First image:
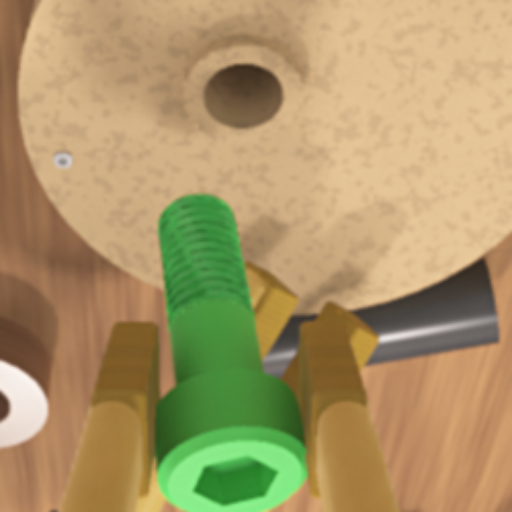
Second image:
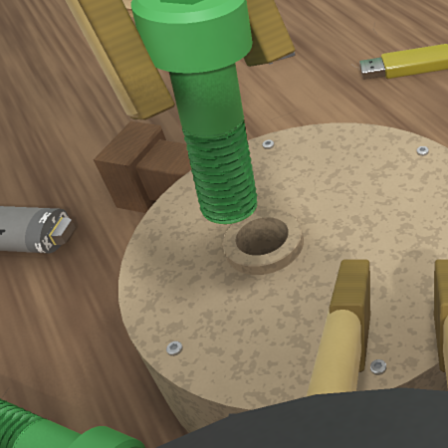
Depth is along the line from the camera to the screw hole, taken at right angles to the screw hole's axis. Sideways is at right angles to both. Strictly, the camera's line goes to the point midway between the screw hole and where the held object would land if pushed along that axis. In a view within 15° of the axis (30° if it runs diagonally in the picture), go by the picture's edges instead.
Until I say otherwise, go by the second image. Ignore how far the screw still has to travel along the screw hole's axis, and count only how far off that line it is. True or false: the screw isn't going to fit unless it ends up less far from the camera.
False
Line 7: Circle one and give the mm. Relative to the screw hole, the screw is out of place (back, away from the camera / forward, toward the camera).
Forward, toward the camera, 13.4 mm
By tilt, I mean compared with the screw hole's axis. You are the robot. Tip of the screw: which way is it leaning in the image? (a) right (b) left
b
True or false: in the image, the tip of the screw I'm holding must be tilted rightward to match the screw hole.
True
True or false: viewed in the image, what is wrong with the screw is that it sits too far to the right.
False
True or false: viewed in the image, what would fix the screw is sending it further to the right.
True
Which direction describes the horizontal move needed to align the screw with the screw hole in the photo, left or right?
Right
